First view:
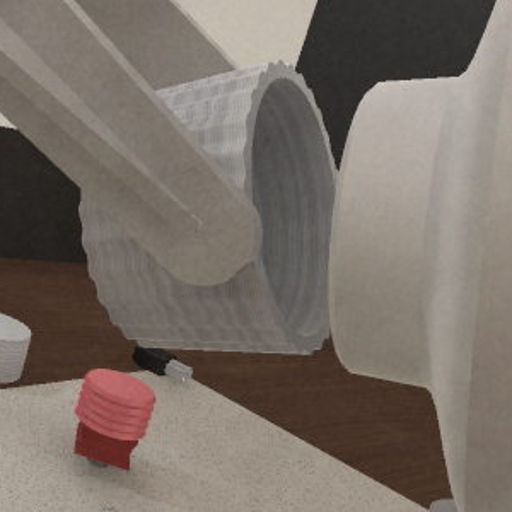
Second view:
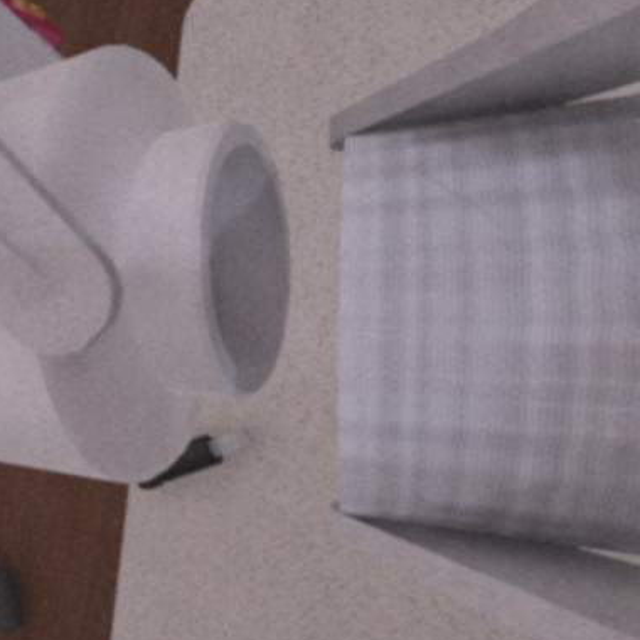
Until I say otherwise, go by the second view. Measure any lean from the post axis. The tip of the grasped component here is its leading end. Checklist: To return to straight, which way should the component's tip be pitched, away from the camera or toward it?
The tip should be pitched 10° away from the camera.
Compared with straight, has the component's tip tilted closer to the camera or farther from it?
Closer to the camera.
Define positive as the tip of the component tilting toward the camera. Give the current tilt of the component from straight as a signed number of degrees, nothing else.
10
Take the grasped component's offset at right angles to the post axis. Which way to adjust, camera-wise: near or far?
Far.
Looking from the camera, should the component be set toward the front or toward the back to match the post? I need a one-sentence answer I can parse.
It should be set toward the back.
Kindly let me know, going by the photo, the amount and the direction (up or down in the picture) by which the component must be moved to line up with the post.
Up, 10.1 mm
